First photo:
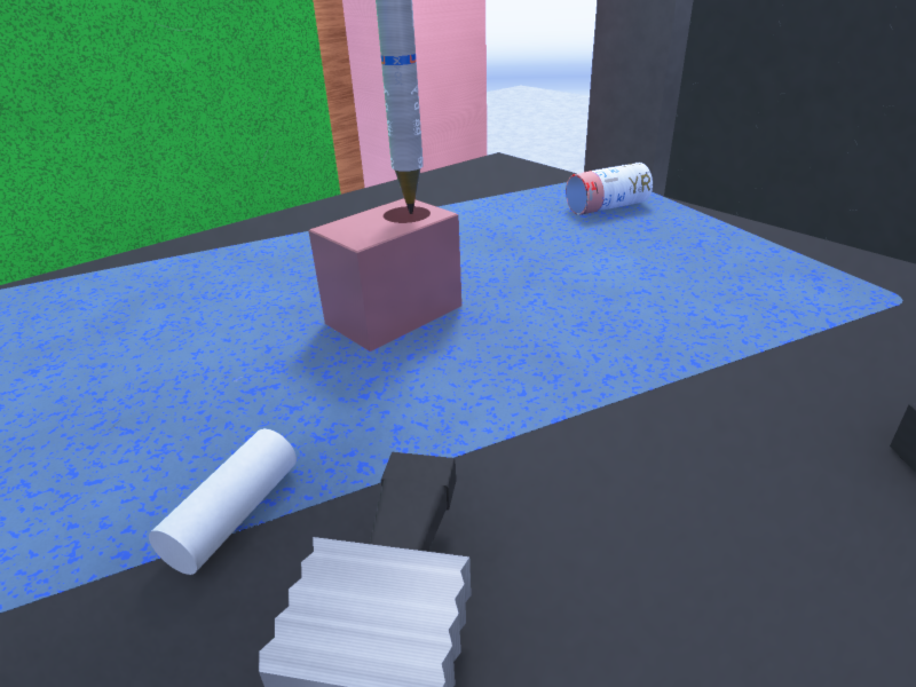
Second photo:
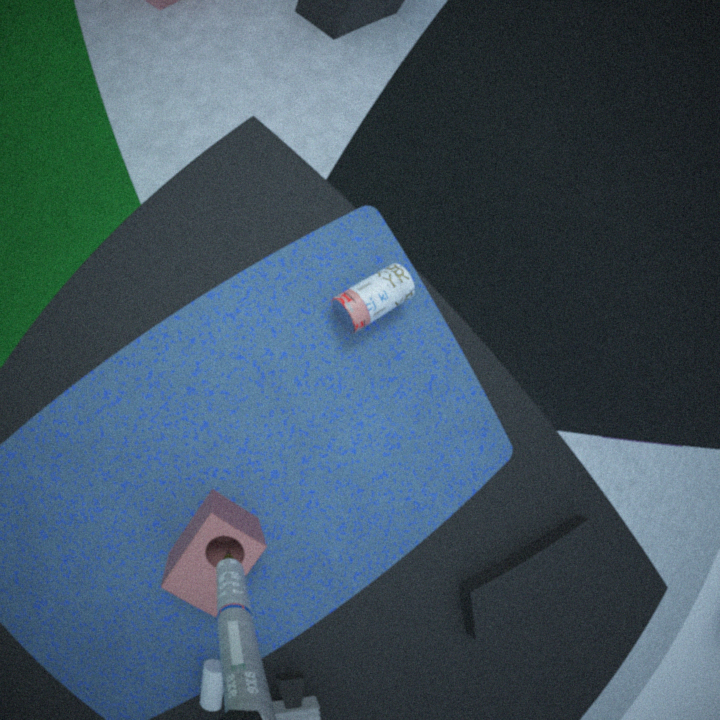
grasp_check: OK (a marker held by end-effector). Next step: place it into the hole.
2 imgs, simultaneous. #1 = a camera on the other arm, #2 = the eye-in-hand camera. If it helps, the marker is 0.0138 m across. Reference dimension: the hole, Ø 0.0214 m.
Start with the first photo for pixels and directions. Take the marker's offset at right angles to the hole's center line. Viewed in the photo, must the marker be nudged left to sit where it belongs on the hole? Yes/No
Yes
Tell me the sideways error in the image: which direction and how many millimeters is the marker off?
Right, 2 mm
